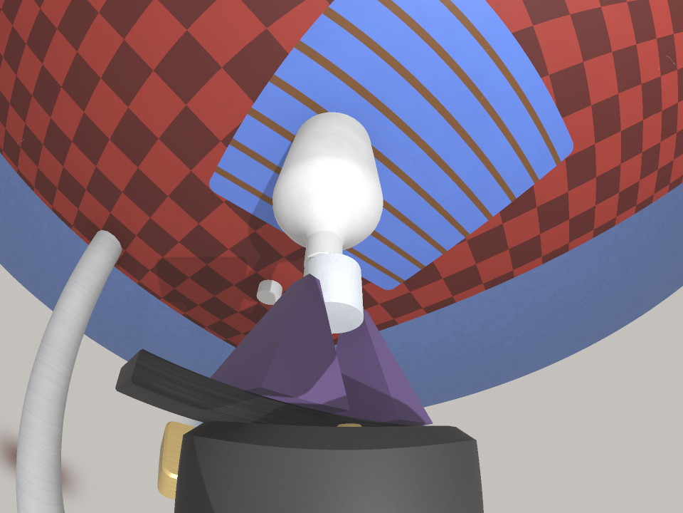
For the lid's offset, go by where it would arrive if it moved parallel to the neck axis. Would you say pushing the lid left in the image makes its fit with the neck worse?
No
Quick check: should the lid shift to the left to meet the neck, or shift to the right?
It should shift to the left.
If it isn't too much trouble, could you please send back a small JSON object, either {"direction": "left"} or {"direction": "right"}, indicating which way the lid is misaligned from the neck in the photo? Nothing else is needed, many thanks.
{"direction": "right"}
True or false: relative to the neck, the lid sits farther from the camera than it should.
False
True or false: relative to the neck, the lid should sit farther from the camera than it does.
True
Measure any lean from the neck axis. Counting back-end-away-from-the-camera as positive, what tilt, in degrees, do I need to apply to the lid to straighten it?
-3 degrees
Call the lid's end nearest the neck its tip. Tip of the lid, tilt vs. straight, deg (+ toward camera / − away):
3°
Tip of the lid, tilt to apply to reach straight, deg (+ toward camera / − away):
-3°
